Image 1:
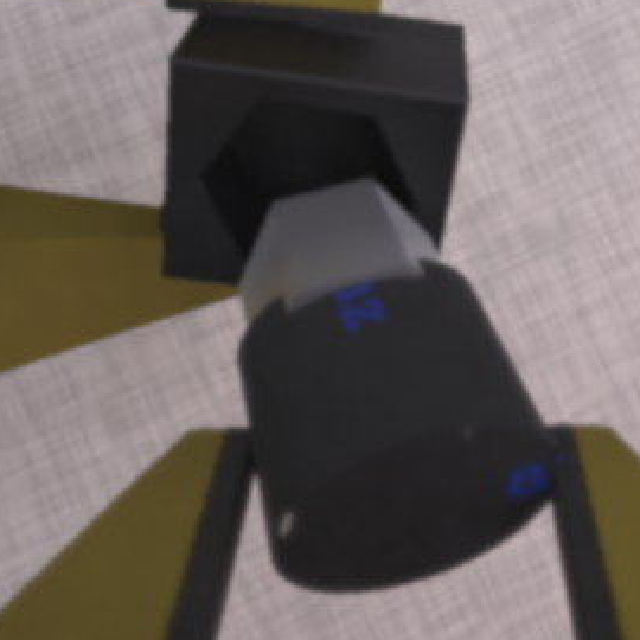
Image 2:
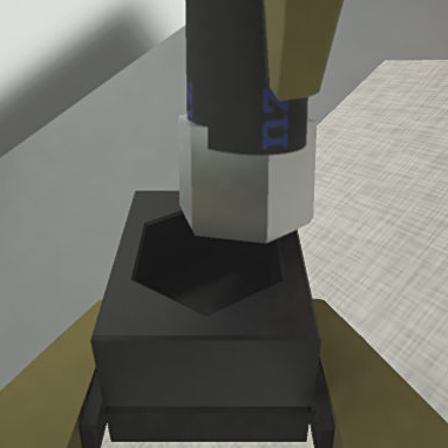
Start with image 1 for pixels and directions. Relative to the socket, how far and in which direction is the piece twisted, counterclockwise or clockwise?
It's twisted 15° counterclockwise.

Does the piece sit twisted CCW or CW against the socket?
It sits twisted 15° CCW.

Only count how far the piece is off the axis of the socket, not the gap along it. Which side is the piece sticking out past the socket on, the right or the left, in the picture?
right

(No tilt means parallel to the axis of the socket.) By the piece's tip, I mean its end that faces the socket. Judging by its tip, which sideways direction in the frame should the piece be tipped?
Right

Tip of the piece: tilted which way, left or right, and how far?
17° to the left

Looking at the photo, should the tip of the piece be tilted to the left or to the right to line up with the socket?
To the right.

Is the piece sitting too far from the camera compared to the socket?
Yes
